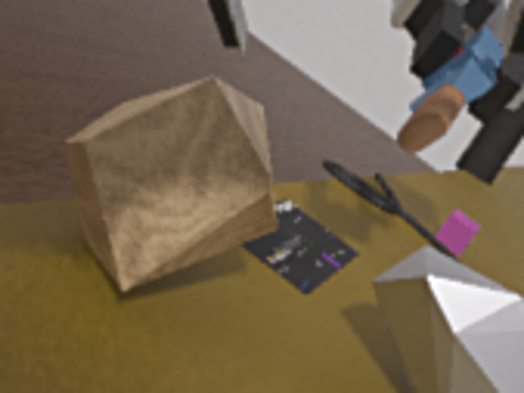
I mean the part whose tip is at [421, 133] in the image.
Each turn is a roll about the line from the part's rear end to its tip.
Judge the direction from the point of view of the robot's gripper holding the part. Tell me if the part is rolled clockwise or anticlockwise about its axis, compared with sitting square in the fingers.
Anticlockwise
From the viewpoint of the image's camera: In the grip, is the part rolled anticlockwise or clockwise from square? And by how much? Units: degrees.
13° clockwise
